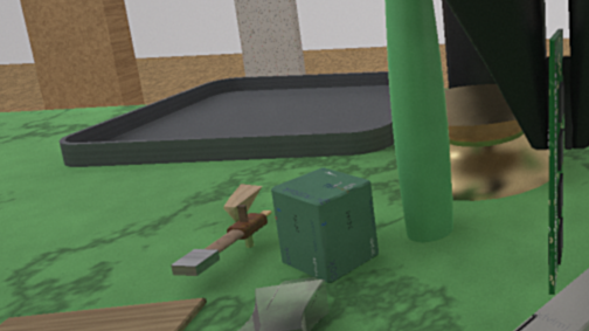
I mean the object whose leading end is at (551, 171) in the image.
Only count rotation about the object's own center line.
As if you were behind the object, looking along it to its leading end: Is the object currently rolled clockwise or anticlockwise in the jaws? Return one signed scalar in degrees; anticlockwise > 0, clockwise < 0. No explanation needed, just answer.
2
